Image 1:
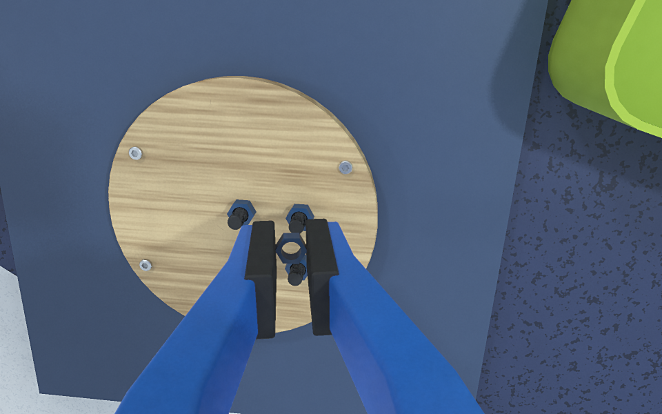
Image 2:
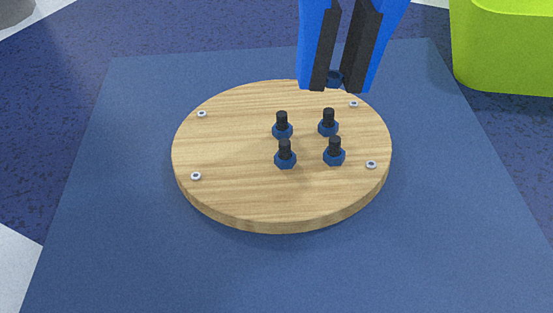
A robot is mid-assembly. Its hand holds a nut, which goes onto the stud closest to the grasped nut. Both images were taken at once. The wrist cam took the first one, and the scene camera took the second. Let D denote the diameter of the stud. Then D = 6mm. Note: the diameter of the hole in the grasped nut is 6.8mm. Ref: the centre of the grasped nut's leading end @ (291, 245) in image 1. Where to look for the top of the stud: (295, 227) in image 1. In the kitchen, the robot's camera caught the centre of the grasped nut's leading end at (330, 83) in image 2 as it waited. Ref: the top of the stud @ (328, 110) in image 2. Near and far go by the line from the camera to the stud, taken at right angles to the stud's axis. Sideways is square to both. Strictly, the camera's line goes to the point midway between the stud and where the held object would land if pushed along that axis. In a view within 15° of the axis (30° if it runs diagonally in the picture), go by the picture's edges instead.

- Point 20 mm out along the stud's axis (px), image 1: (287, 249)
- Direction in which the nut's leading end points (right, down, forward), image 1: [-0.09, -0.34, 0.94]
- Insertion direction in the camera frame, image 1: [0.08, -0.34, 0.94]
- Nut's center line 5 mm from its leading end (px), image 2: (333, 74)
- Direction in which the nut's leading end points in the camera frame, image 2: [-0.13, 0.76, 0.64]
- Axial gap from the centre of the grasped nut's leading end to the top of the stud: 16 mm
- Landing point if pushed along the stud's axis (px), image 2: (330, 110)
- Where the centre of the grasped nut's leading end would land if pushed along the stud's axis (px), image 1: (297, 227)

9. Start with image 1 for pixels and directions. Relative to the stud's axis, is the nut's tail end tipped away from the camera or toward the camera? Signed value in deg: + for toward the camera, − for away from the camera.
4

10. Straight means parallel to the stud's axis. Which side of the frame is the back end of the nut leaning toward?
Right

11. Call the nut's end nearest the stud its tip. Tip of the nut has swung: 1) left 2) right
1
